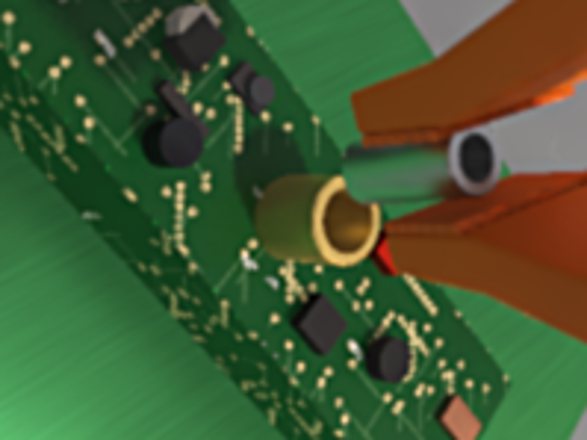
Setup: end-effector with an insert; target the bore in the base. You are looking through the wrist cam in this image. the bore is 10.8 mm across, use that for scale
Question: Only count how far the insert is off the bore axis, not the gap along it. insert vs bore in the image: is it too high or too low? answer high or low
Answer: high
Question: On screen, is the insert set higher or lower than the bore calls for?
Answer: higher
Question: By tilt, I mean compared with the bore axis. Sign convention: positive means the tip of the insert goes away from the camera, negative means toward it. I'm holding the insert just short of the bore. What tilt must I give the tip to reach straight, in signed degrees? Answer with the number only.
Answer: -2.7
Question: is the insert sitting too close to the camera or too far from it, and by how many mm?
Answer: too close to the camera, 10.7 mm
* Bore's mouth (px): x=348, y=220
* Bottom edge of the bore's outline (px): x=347, y=254
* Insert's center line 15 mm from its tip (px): x=440, y=161
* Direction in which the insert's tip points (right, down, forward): [-0.70, 0.10, 0.71]
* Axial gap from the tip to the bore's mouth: 16.5 mm
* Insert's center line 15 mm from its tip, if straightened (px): x=444, y=169
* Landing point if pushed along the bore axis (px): x=296, y=170
